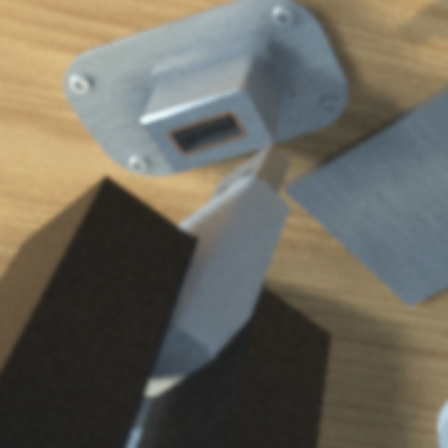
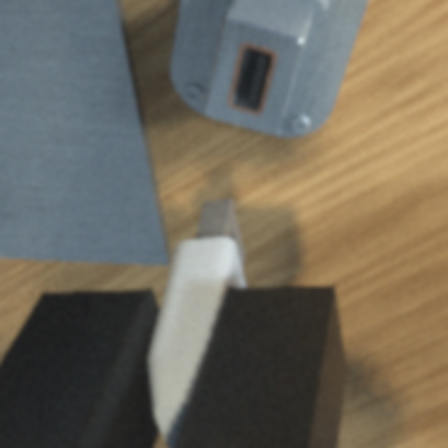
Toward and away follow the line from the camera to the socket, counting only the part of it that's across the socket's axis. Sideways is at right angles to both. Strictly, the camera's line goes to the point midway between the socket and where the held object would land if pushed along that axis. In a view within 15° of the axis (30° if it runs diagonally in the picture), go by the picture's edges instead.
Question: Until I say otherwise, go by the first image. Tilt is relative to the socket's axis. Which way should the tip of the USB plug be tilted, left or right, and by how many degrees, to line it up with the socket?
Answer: Left, 7 degrees
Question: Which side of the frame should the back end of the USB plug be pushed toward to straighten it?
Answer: Right
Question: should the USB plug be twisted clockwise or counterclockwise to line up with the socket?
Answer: clockwise
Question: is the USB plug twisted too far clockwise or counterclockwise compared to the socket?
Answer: counterclockwise
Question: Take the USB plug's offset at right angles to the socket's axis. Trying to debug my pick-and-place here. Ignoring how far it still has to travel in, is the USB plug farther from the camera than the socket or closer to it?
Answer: Closer
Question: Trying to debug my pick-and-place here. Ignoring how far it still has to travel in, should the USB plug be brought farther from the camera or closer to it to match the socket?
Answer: Farther
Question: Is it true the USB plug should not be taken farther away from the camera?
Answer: No
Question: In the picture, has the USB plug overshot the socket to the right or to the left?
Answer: It has overshot to the right.
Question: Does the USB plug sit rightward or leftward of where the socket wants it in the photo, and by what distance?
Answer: Rightward, 9 mm
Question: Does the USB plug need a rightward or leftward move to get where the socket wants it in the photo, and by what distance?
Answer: Leftward, 9 mm
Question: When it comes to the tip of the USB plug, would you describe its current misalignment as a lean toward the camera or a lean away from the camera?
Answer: Away
